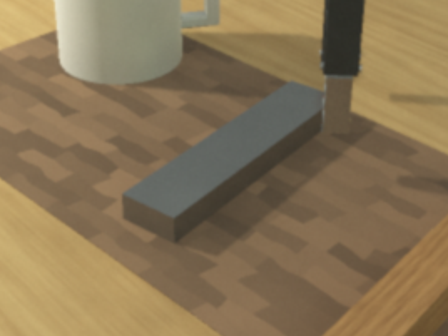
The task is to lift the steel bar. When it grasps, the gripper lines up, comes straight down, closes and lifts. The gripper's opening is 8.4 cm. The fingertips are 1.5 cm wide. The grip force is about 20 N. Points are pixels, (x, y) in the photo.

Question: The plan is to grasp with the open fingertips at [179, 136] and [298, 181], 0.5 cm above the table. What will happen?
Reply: It's held firmly, and lifts cleanly.
